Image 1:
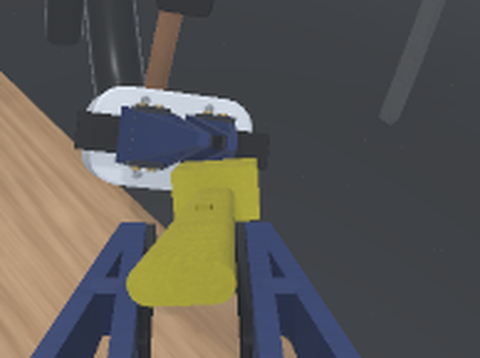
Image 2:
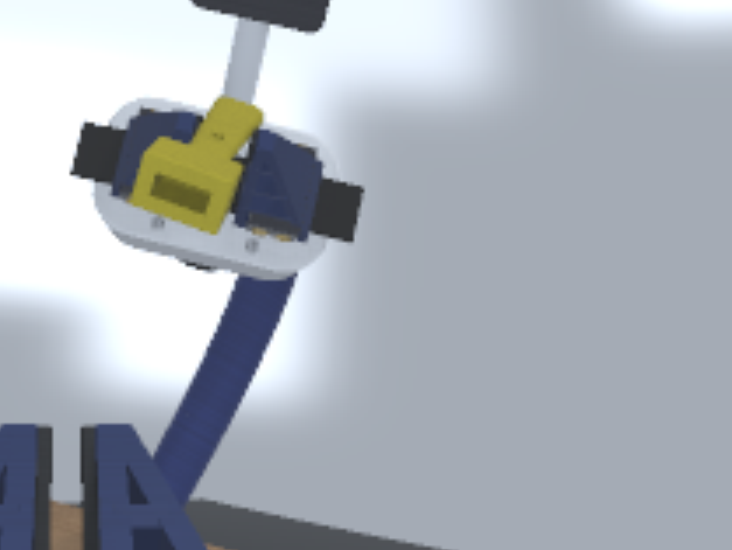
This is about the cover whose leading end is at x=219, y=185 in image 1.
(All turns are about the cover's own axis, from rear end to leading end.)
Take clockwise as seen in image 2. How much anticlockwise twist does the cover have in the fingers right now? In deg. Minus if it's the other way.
-5
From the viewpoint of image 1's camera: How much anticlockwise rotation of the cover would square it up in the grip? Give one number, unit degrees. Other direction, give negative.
-5
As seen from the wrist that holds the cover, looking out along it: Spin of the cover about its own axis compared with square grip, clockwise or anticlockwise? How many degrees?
anticlockwise, 5°
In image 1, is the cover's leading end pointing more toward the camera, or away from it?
away
